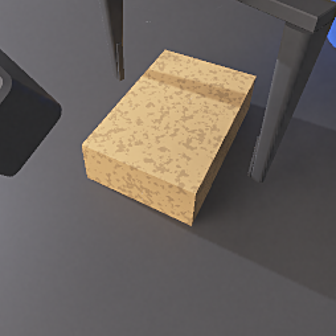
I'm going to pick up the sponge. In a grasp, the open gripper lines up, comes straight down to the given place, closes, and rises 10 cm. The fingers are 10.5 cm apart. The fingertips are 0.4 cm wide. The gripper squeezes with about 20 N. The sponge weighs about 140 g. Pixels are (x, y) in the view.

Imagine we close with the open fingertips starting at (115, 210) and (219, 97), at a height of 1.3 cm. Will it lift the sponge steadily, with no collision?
No
